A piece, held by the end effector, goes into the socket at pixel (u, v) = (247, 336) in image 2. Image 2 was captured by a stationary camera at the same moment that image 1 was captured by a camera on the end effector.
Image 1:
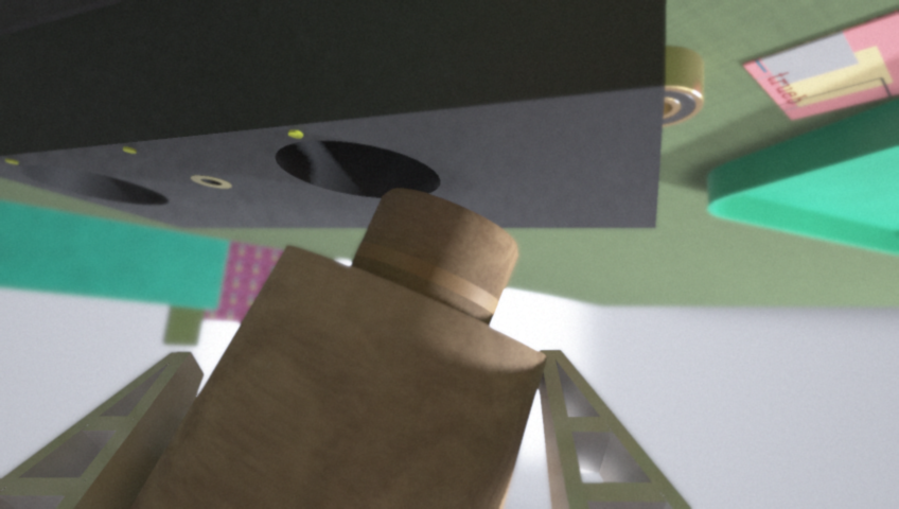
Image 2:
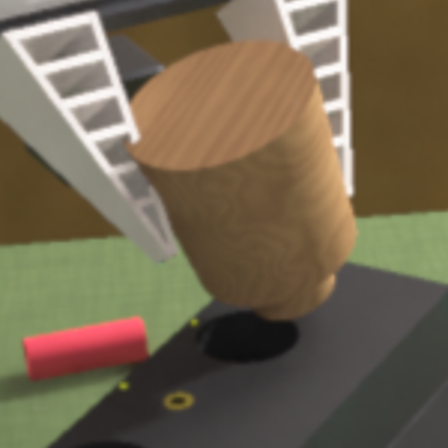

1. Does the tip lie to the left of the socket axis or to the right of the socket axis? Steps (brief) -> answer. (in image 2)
Tip at (292, 290), socket at (247, 336)
Gap along the axis ≈ 7.5 mm
Pushed straight in, it lands at (293, 313)
Its miss has a component of 47.6 px to the right
Scale that way ≈ 3.6 px/mm
Offset = 47.6 / 3.6 = 13.2 mm
Answer: Right
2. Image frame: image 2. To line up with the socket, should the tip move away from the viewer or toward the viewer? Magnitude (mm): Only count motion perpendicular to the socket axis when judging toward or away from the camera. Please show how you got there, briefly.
Image 2: tip at (292, 290), socket at (247, 336)
Image 1: tip at (451, 222), socket at (360, 174)
Let g be the gap along the axis, d the offset away from image 2's camera, and s the offset to the right in image 2
s ≈ 13.2 mm
In image 2 it looks 11.9 mm out along the axis: 0.86 g + 0.51 d - 0.01 s = 11.9
In image 1 it looks 5.7 mm out along the axis: 0.95 g - 0.28 d + 0.12 s = 5.7
Solving: g = 7.5 mm, d = 10.9 mm
Answer: 10.9 mm toward
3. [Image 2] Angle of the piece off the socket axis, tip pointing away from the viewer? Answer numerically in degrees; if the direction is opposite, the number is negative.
10
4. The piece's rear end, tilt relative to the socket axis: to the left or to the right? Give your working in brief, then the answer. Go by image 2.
Tip at (292, 290)
50 mm back along its center line: (236, 150)
If it were straight, that would be at (282, 125)
The difference has a component of 47.4 px to the left
At about 3.8 px/mm, that's 47.4 / 3.8 = 12.5 mm
Its rear end leans asin(12.5 / 50) = 14° that way, so its tip points to the right
Answer: Left
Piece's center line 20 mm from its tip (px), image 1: (405, 330)
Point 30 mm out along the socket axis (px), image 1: (337, 345)
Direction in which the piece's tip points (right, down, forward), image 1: [0.39, -0.90, 0.18]
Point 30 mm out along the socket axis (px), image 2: (240, 240)
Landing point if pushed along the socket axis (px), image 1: (455, 181)
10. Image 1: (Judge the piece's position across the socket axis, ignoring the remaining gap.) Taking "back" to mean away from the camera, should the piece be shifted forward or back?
back
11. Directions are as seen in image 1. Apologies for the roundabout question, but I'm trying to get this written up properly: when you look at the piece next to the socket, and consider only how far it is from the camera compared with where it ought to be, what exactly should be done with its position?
Move it farther from the camera
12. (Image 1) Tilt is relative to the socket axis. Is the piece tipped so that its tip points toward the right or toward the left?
Its tip points toward the right.
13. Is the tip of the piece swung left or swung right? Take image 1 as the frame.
It's swung right.
